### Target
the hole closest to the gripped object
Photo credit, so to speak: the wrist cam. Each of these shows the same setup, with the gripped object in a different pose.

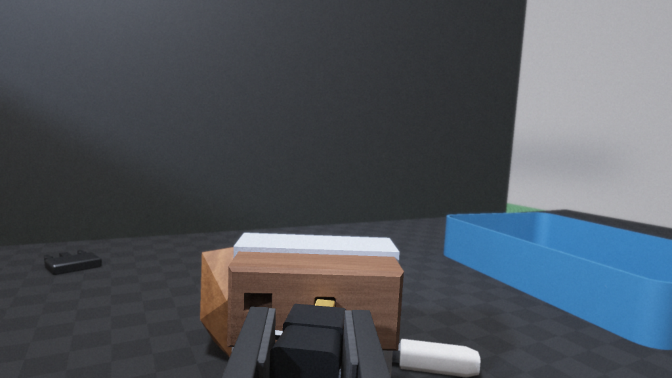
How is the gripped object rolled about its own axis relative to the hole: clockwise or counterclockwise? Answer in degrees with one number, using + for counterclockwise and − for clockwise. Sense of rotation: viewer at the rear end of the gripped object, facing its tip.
0

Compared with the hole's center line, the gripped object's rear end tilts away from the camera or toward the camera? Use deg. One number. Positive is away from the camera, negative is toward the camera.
0

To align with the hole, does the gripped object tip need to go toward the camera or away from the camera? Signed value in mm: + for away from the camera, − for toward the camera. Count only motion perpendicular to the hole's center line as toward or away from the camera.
-0.1

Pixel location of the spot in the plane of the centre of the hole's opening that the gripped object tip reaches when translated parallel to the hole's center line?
(325, 304)

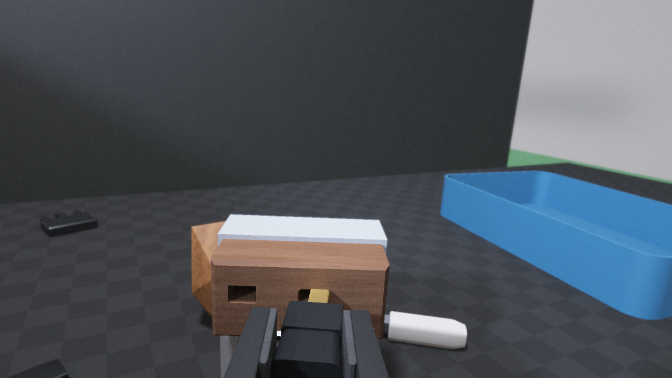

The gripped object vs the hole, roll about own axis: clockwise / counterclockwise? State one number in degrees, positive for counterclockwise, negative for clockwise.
0

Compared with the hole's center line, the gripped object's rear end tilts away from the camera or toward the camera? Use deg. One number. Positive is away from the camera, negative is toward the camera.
1

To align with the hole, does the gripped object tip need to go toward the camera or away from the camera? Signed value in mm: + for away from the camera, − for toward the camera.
1.2

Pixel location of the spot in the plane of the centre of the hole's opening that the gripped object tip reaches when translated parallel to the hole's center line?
(319, 293)

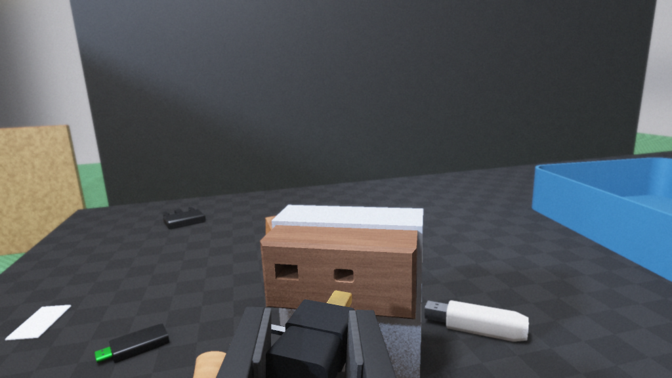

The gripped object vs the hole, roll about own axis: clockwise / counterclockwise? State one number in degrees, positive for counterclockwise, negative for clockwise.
-3

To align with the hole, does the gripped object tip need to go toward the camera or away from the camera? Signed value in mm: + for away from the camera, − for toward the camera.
2.2

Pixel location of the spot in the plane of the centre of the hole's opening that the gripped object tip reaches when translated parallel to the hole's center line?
(351, 273)
